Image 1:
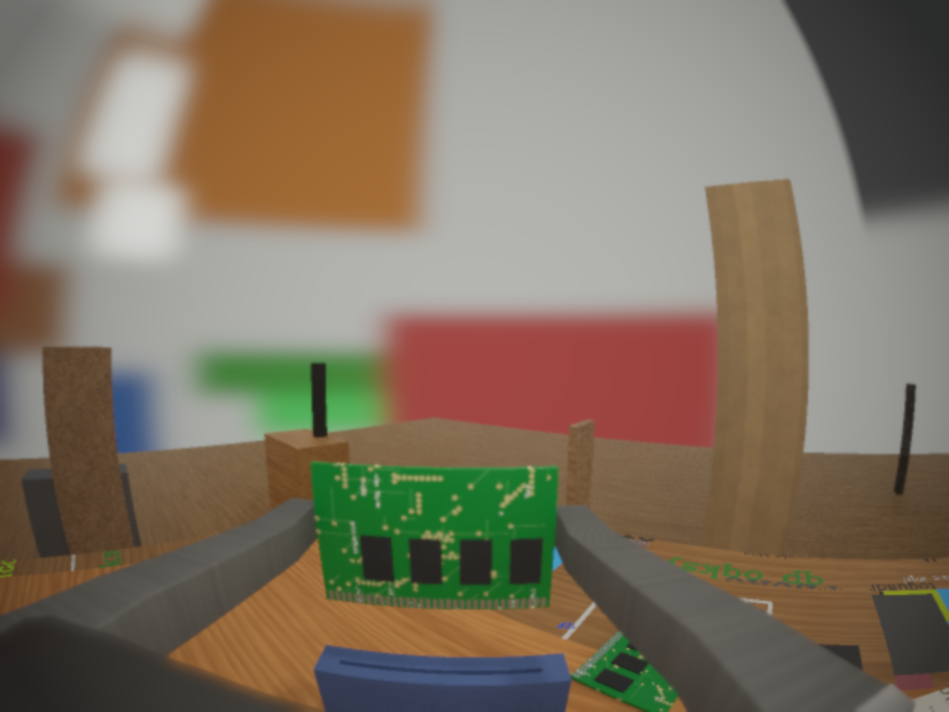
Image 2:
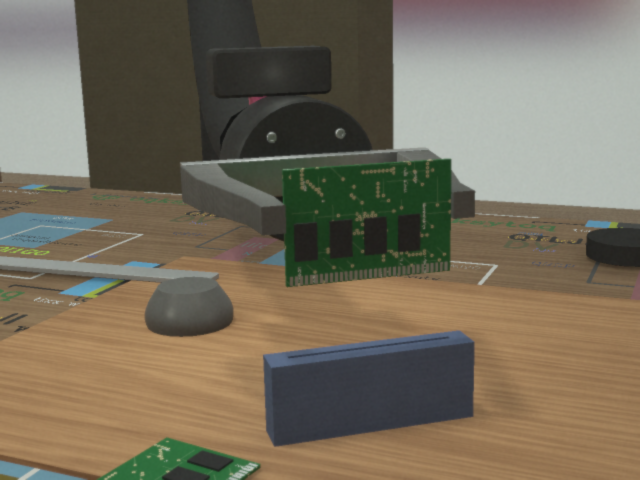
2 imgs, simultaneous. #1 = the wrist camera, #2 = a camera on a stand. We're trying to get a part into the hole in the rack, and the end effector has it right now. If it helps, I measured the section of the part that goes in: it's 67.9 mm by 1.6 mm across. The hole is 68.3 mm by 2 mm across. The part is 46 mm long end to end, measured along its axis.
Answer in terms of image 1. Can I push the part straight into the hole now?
Yes. It's lined up and straight, so slide it straight in.
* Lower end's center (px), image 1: (435, 608)
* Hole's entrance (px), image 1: (439, 671)
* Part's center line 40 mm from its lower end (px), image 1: (431, 487)
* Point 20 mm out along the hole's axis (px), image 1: (436, 629)
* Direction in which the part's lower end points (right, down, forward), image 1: [0.00, 1.00, 0.00]
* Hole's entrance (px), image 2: (370, 347)
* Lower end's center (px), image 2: (369, 278)
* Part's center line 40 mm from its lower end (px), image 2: (368, 178)
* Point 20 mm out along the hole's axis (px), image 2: (370, 299)
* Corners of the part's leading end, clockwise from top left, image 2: (288, 286), (445, 270), (447, 271), (289, 287)
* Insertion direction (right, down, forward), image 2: [0.02, 0.97, 0.24]
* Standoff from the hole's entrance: 28.7 mm
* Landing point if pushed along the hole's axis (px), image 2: (370, 347)
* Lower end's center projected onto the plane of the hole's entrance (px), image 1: (439, 672)
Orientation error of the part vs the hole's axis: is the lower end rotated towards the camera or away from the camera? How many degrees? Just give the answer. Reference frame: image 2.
Towards, 0.1°
